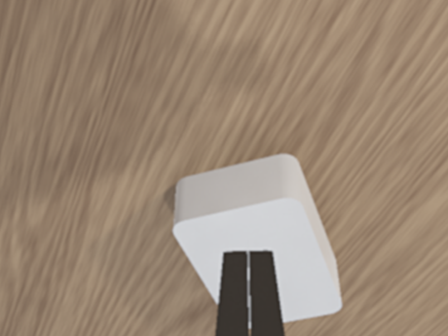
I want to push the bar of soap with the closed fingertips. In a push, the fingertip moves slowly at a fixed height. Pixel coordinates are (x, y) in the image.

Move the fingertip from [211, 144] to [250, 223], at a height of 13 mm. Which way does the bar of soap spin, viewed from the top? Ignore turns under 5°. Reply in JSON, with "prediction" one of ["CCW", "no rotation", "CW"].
{"prediction": "no rotation"}
